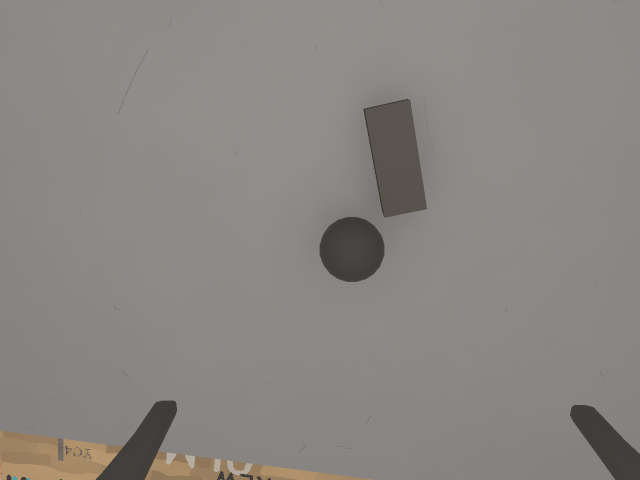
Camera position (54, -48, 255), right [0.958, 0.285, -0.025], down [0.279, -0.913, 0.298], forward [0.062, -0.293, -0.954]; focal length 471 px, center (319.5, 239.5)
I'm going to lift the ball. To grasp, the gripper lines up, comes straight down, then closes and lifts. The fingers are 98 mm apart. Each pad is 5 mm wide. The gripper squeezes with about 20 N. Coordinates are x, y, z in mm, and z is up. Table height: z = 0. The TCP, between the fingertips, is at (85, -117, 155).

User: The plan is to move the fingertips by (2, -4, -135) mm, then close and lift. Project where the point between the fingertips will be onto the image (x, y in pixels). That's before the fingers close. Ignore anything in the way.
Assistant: (352, 252)

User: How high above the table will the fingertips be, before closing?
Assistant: 21 mm

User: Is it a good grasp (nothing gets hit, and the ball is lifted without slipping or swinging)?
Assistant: Yes

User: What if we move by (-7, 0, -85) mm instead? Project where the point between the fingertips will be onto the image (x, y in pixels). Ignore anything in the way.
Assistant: (338, 274)

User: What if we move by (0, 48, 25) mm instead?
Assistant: (473, 276)

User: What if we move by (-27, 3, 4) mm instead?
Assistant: (267, 380)
